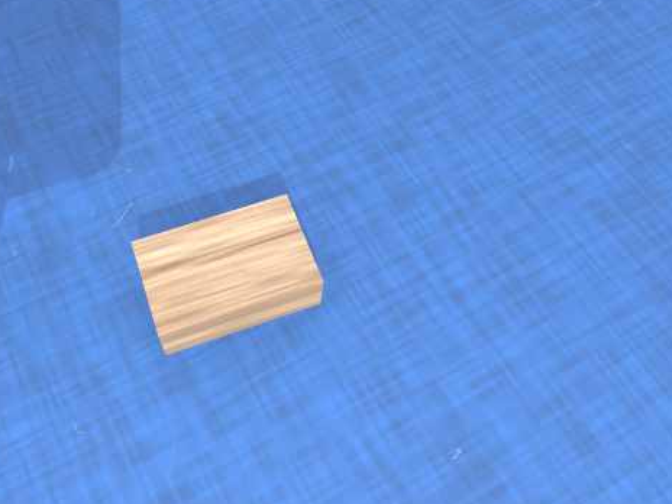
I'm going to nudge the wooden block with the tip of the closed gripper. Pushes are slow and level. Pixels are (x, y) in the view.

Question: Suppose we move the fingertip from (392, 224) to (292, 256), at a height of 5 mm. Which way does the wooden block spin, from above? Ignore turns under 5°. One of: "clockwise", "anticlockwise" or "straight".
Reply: straight
